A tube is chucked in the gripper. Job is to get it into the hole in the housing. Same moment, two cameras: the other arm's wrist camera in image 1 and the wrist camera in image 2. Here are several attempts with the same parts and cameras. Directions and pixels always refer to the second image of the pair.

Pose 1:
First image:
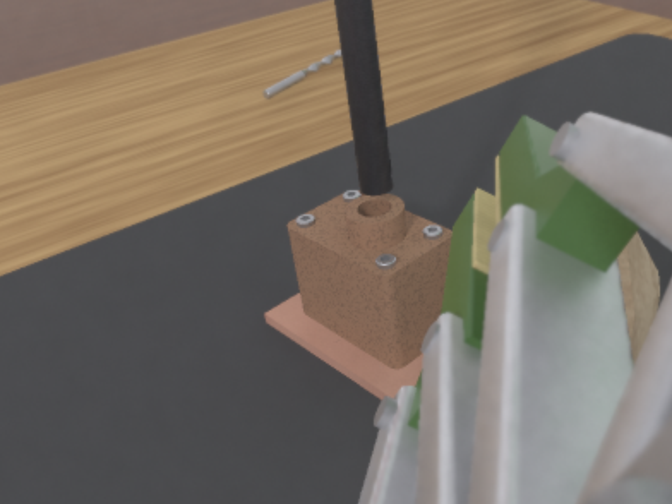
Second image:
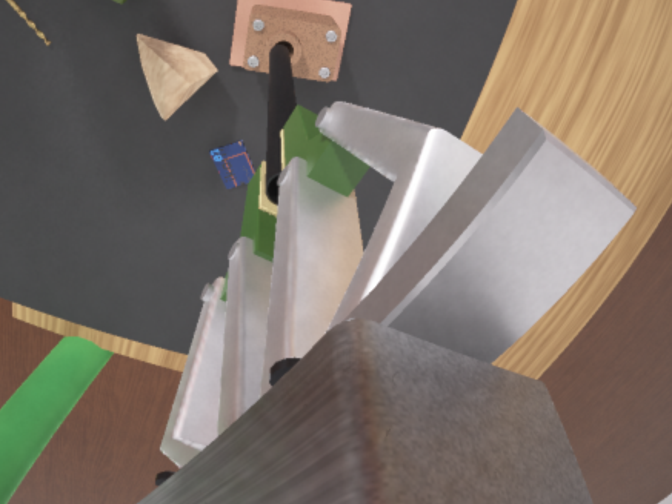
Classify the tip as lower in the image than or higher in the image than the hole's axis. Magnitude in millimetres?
0.1 mm higher
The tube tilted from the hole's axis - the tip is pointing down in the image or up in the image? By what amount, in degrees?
0°
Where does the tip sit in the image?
(279, 54)
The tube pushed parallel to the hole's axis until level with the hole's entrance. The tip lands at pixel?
(279, 50)

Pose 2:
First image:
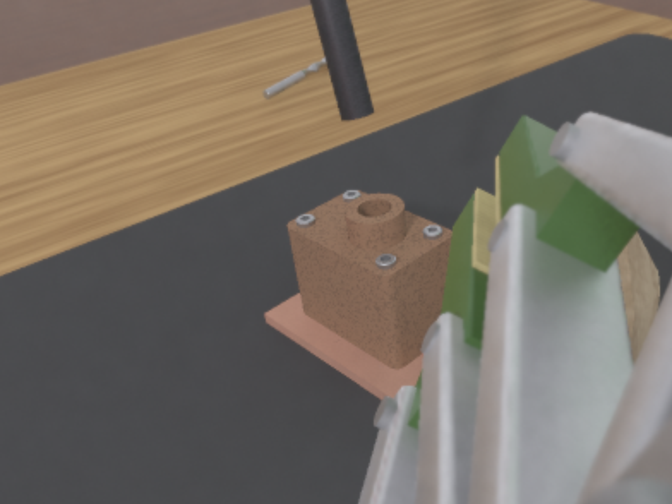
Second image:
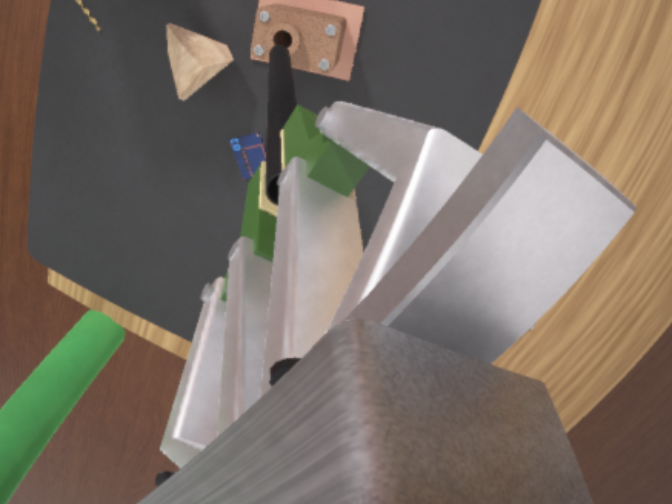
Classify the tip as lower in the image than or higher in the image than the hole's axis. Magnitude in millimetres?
3.5 mm lower
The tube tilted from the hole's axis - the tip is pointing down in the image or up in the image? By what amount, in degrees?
5° up
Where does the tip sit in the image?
(279, 54)
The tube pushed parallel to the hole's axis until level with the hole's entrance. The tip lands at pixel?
(291, 46)
